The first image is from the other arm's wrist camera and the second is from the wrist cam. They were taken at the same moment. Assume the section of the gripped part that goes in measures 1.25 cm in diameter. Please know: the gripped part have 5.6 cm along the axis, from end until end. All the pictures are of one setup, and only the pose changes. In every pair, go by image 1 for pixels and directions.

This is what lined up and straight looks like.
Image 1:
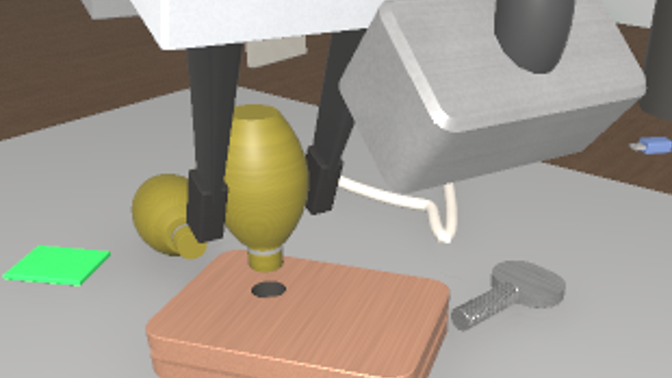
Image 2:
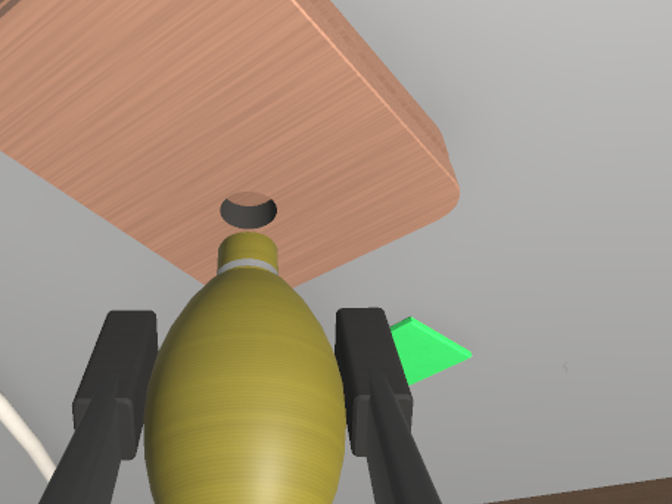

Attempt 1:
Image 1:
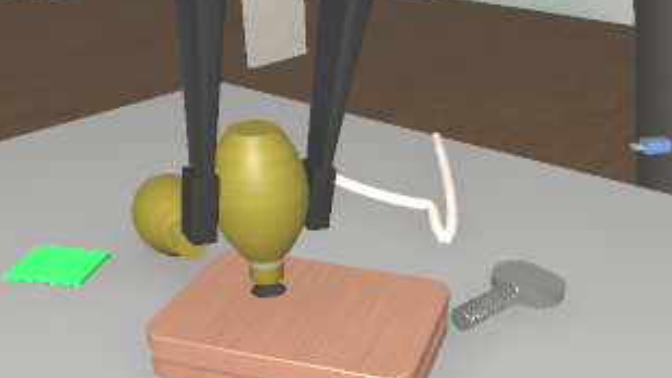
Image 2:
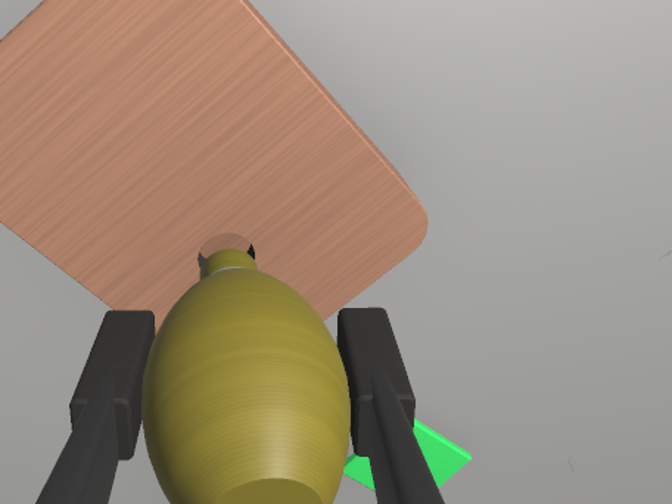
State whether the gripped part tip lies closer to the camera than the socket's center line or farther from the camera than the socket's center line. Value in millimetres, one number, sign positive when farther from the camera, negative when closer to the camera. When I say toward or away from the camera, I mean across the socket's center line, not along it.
0.0
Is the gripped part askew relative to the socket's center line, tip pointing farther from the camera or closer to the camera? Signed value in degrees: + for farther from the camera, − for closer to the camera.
0

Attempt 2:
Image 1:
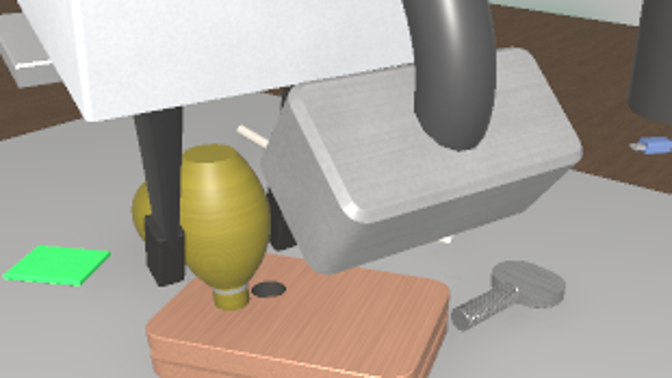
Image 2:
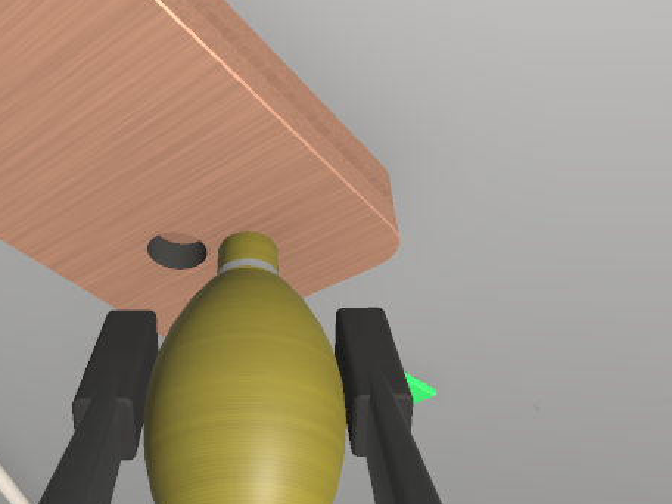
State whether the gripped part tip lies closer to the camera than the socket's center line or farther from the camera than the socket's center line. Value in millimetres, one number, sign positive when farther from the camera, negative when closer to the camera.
-7.3
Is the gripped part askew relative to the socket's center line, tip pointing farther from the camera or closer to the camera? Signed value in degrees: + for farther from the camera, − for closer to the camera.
1

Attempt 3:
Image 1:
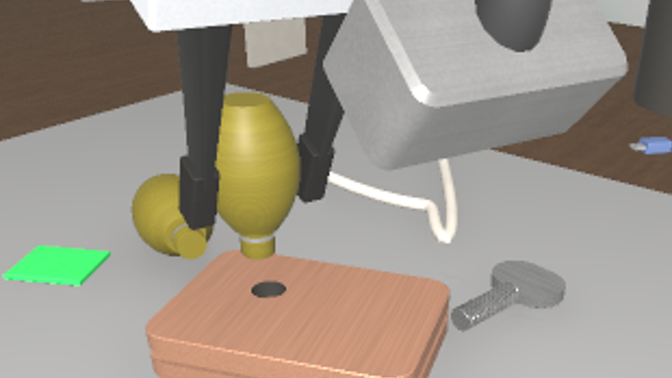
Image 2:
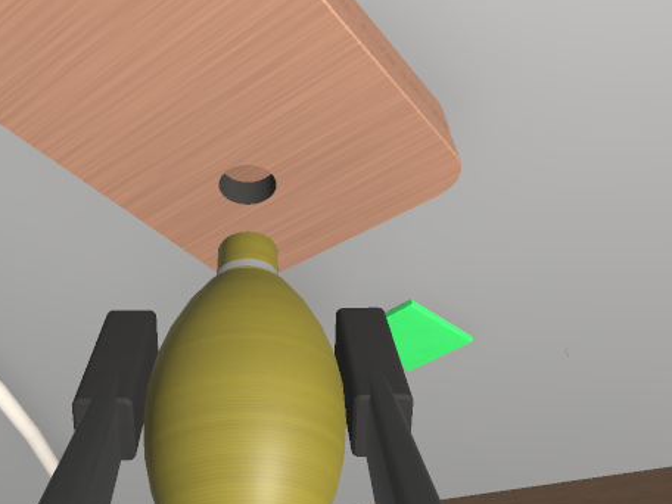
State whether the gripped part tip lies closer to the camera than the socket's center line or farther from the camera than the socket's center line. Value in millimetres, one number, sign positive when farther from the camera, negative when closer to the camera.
4.9
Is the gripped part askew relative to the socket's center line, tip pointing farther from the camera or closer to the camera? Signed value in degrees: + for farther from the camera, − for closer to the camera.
0

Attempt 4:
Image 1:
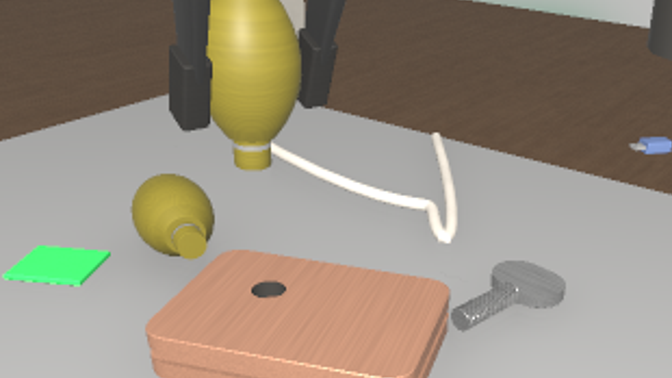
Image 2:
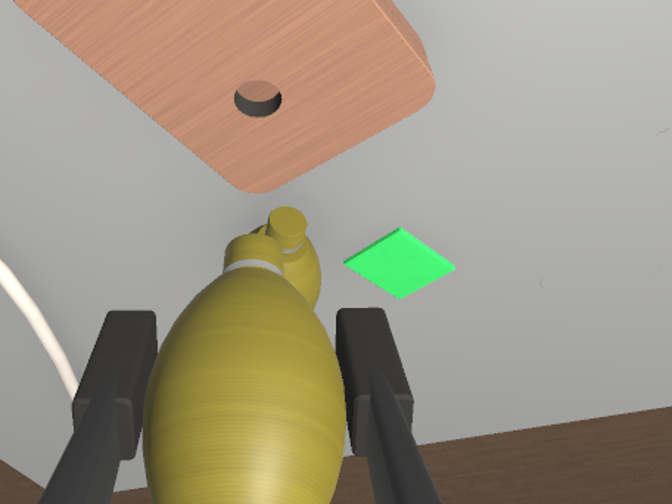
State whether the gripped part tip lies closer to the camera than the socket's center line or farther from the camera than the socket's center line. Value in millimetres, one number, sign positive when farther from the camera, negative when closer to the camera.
3.2
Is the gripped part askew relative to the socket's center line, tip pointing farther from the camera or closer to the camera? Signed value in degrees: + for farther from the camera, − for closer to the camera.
1

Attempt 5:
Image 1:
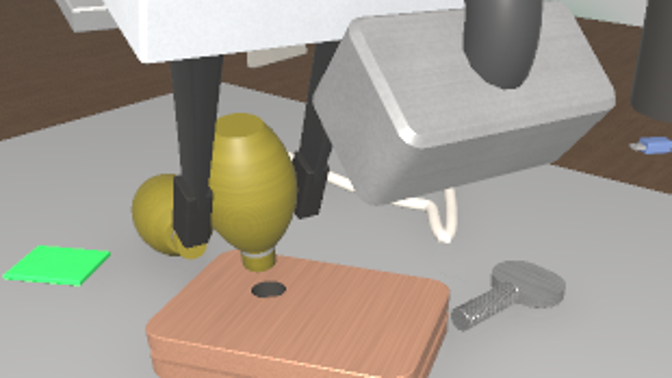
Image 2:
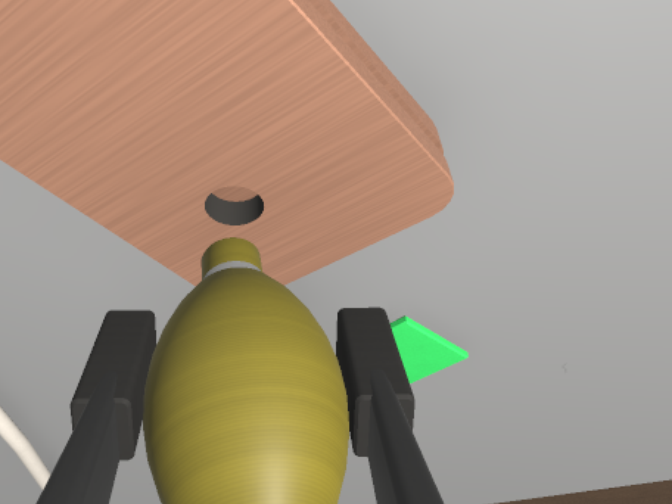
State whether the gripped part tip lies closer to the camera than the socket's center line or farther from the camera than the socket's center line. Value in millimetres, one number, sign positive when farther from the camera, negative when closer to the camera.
6.9
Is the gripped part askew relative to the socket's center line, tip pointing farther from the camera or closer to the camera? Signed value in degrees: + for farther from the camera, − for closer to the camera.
10
